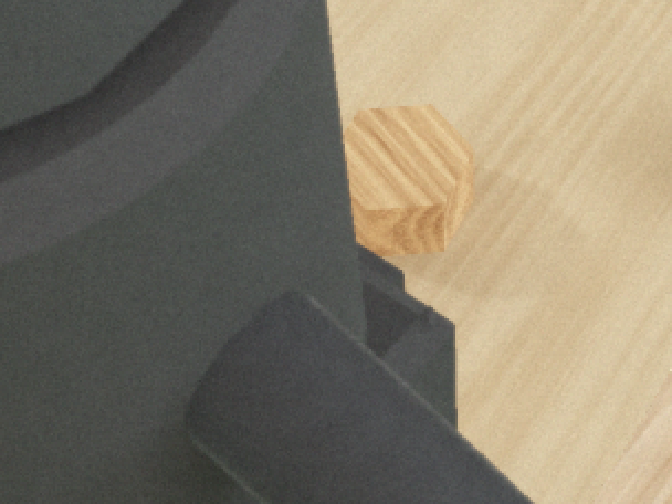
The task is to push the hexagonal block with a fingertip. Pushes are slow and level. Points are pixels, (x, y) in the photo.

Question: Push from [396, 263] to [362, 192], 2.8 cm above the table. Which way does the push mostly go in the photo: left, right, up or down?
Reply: up

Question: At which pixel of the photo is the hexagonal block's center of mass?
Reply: [401, 180]

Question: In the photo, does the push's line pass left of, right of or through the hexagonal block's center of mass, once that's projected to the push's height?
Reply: Left of it

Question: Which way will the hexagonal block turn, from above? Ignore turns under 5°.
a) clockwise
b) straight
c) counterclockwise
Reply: a
